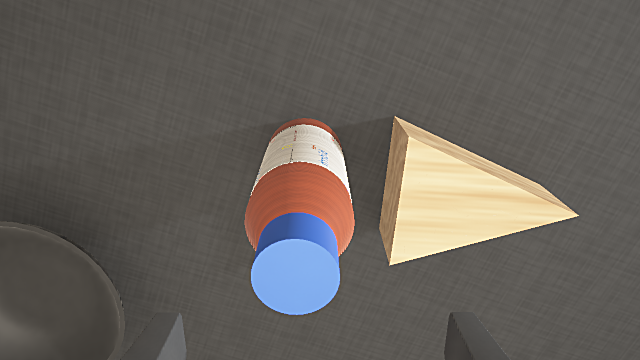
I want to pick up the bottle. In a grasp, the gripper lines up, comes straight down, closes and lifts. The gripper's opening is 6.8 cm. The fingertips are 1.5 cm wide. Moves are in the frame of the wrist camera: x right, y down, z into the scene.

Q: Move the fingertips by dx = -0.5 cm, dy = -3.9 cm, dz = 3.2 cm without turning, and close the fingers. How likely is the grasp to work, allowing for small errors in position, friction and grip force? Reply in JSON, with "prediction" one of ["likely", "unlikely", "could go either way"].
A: {"prediction": "unlikely"}

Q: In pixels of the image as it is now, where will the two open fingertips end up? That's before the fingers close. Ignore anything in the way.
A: [198, 181] and [403, 181]

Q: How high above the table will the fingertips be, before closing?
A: 10.6 cm
